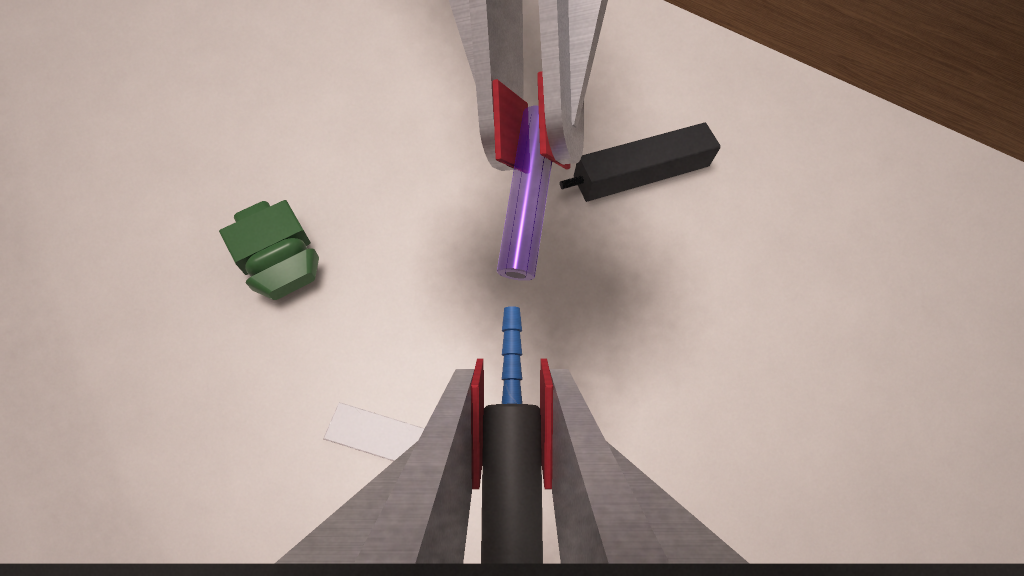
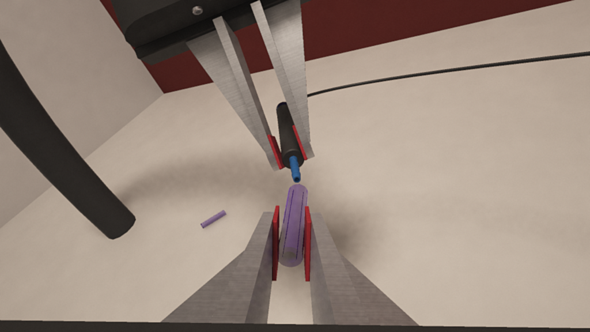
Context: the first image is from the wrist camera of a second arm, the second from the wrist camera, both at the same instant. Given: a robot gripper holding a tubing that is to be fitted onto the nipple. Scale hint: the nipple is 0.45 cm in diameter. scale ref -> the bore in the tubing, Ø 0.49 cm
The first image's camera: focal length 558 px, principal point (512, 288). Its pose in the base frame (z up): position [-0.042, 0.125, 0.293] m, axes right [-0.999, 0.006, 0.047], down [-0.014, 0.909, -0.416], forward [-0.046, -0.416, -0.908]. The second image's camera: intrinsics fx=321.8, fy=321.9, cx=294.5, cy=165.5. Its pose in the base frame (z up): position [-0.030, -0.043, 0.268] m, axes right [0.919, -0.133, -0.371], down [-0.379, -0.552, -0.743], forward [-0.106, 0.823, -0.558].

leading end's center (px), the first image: (515, 275)
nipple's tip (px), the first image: (512, 308)
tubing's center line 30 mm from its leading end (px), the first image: (534, 157)
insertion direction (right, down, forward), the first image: [0.00, 0.95, -0.30]
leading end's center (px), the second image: (298, 192)
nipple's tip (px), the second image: (297, 179)
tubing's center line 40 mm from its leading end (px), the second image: (290, 254)
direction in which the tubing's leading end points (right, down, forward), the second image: [0.08, -0.45, 0.89]
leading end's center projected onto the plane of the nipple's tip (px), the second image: (296, 183)
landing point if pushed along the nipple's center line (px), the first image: (515, 310)

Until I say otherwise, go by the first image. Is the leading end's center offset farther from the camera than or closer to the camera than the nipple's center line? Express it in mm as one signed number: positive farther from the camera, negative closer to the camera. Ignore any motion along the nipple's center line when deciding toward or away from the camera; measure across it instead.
+2

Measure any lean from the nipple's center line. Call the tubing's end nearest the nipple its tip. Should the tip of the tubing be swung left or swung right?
It should be swung right.

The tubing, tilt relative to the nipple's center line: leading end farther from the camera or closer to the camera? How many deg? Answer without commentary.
farther, 3°

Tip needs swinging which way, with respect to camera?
Toward the camera.
